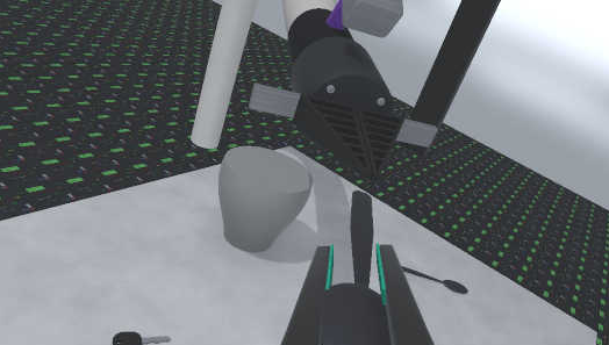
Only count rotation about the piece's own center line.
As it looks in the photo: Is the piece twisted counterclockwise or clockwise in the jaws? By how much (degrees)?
22° clockwise
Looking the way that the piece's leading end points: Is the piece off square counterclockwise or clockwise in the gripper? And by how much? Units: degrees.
22° clockwise
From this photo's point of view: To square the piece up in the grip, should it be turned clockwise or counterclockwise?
counterclockwise
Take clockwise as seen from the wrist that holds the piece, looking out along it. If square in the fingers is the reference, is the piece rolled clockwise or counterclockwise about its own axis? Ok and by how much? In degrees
22° clockwise
